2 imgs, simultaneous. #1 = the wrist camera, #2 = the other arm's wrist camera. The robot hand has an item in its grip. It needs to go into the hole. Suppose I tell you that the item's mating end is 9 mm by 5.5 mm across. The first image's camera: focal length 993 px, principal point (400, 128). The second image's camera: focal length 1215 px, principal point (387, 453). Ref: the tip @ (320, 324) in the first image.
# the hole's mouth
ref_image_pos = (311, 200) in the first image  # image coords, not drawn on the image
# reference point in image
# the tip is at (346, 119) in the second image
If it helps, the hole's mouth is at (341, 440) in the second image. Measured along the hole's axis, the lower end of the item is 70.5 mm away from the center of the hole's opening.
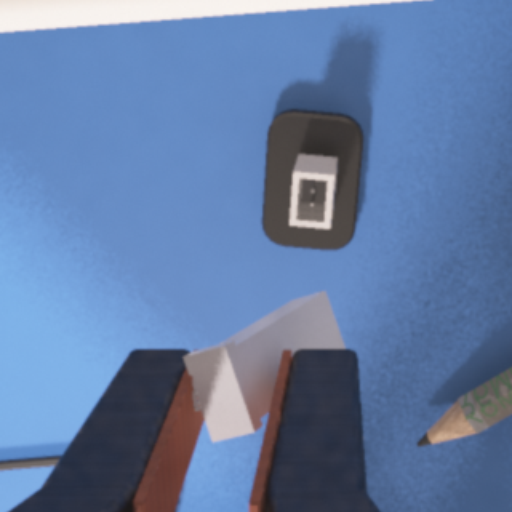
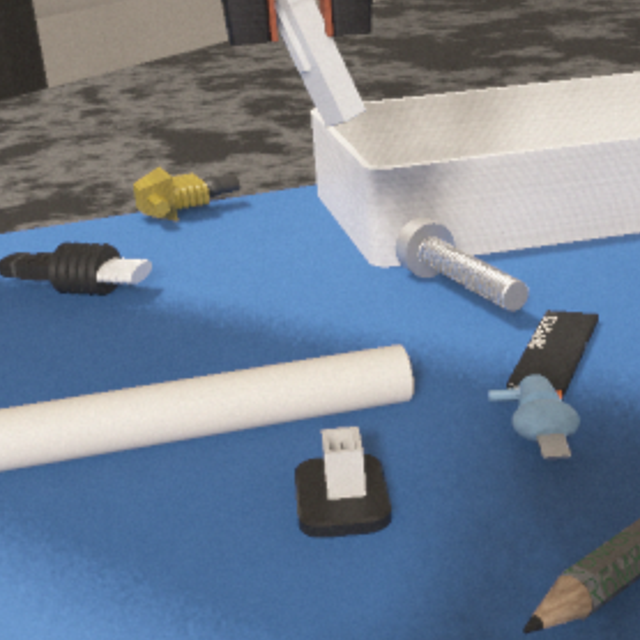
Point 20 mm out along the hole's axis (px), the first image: (303, 237)
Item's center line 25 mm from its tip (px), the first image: (228, 387)
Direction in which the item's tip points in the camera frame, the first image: [0.36, -0.11, 0.93]
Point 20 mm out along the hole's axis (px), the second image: (335, 360)
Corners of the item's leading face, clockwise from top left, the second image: (326, 128), (346, 116), (366, 110), (345, 122)
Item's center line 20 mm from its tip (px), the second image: (302, 28)
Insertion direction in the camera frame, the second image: [0.05, 0.88, 0.47]
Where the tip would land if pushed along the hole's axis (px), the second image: (366, 420)
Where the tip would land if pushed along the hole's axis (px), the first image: (346, 164)
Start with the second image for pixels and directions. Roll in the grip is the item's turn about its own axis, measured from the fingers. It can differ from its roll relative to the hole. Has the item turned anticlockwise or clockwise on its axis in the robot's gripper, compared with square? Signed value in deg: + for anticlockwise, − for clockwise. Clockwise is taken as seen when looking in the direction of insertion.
+21
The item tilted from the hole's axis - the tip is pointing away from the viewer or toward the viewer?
Toward
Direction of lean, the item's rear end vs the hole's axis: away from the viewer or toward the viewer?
Away
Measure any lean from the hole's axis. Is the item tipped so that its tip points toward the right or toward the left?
Its tip points toward the right.
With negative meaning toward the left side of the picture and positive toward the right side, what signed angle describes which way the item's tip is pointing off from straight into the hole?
+22°
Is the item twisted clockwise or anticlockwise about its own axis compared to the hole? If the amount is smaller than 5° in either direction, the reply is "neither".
Anticlockwise
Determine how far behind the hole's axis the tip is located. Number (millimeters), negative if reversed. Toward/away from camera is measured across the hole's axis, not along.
+8.9
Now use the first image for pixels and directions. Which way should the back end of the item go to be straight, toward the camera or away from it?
Away from the camera, by 5°.
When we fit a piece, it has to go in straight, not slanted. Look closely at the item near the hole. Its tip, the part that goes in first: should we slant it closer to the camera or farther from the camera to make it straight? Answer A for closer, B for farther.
A
